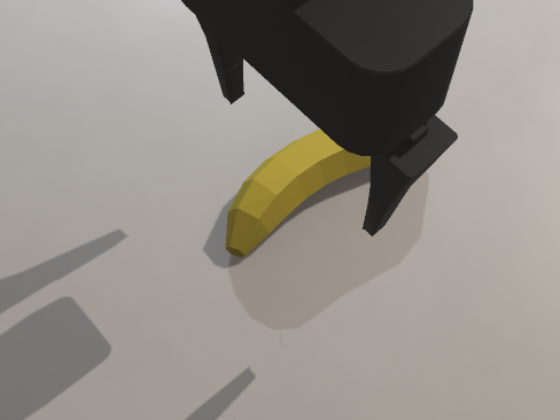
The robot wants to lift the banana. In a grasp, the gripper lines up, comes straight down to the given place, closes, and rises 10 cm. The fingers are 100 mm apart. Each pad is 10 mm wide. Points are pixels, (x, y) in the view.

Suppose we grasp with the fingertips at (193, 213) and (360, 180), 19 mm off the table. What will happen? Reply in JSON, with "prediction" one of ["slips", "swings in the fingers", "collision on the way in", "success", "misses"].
{"prediction": "slips"}
